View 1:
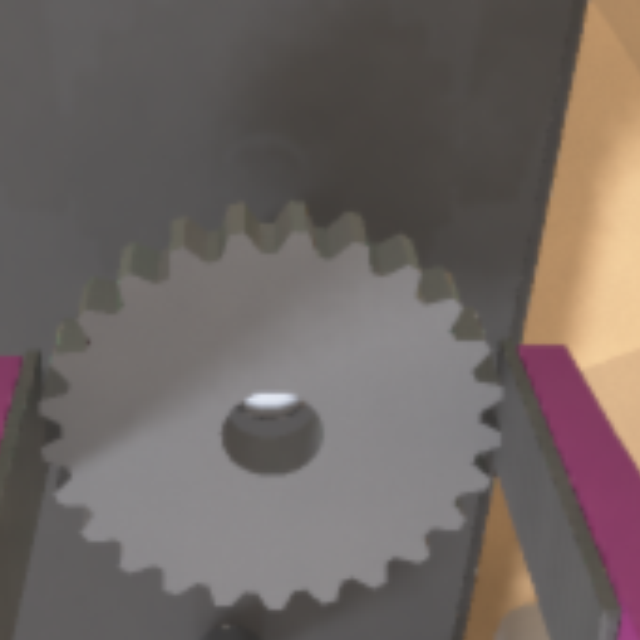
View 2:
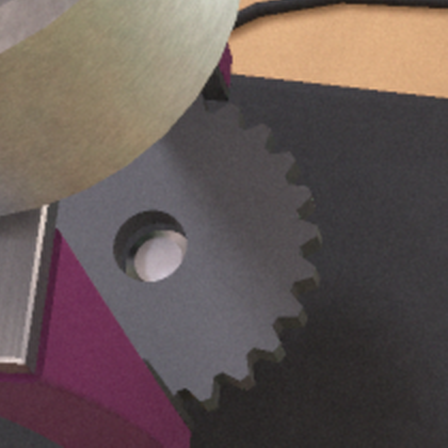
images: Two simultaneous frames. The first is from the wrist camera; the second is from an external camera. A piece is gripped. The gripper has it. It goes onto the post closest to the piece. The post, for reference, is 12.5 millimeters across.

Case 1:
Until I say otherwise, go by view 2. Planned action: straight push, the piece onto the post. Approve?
Yes. It's lined up and straight, so slide it straight on.
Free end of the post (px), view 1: (270,391)
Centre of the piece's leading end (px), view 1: (270,397)
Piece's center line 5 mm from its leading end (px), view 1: (271,423)
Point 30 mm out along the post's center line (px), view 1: (281,577)
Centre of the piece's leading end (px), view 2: (157,258)
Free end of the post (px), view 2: (158,260)
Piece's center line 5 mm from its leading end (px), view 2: (152,249)
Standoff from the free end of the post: 1.2 mm
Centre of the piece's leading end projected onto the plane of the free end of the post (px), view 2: (158,260)
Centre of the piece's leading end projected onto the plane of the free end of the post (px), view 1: (270,391)
